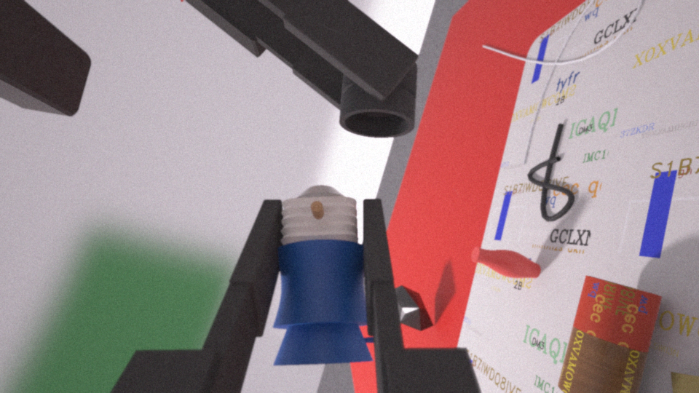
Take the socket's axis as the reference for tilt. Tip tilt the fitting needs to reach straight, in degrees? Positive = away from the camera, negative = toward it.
-11°
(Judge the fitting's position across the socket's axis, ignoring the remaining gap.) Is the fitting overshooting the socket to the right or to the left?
left
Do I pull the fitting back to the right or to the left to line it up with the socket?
right
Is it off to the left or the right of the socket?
left
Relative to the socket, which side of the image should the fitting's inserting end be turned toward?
Right
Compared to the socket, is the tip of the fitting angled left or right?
Left.
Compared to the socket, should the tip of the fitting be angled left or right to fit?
Right.
